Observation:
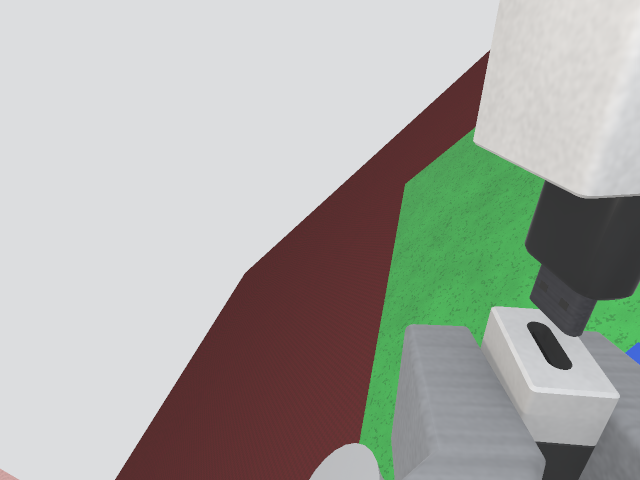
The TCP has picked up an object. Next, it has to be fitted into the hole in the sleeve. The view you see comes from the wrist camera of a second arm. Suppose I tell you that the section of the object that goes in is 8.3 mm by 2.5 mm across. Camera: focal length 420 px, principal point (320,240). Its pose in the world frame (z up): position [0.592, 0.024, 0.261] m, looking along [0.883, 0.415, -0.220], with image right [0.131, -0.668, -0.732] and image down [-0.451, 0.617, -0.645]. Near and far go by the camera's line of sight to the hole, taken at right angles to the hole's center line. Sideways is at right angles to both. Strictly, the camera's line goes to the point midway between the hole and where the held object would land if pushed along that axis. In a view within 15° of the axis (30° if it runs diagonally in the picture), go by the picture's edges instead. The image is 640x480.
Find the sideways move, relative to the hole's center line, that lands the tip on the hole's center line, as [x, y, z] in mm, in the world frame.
[-2.9, 0.7, 0.8]
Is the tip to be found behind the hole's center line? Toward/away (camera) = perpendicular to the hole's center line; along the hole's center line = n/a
Yes
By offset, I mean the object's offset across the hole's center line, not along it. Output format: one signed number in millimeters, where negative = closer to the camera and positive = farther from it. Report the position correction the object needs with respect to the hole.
-3
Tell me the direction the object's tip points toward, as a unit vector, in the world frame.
[0.03, 0.77, -0.63]
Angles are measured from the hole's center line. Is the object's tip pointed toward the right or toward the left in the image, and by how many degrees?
Toward the left, 2°
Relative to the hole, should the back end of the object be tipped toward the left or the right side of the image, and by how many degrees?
Toward the left side, 2 degrees
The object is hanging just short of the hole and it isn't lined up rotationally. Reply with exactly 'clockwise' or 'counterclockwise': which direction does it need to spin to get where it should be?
clockwise
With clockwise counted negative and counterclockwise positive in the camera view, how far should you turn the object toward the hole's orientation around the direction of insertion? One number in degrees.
-15°
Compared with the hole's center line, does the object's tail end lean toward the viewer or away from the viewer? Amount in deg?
1 deg toward
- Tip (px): (553,315)
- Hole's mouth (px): (548,343)
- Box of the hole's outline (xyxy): [527, 321, 572, 369]
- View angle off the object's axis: 58 deg
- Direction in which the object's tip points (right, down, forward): [-0.05, 0.87, 0.48]
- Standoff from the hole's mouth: 2 mm
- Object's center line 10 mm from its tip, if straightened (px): (578,245)
